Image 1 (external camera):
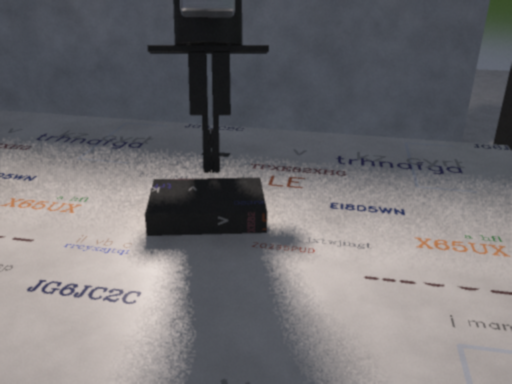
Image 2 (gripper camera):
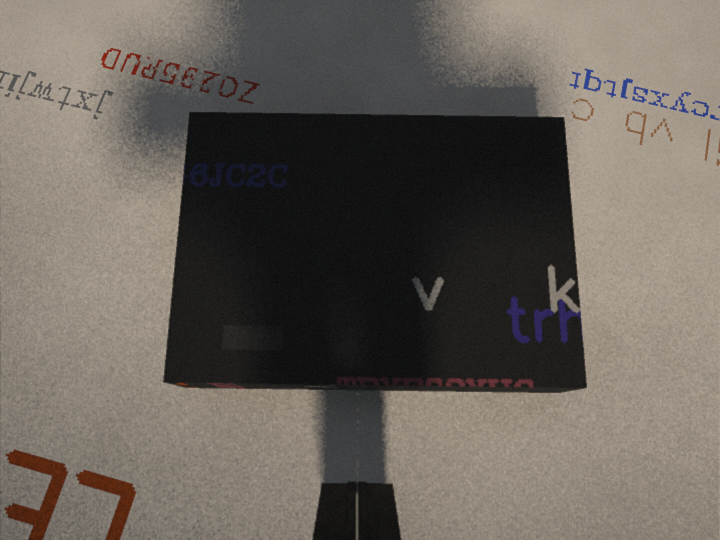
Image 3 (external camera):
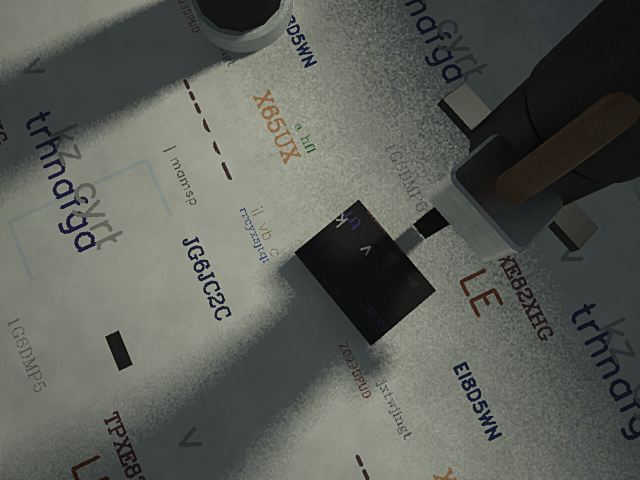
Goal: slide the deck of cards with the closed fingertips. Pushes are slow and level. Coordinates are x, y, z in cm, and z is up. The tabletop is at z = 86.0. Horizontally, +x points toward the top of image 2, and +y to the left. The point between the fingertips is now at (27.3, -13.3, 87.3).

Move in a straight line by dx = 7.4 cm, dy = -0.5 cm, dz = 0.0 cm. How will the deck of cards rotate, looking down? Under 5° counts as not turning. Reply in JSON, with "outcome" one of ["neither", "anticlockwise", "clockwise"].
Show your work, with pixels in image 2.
The push goes from (357, 515) to (377, 205).
In image 2, it goes mostly up.
The center of mass is at (374, 252). Projected to the push's height, it's at (375, 248).
The push's line passes through the center of mass.
Pushing up, through the center of mass, slides it with almost no turn.
Answer: {"outcome": "neither"}
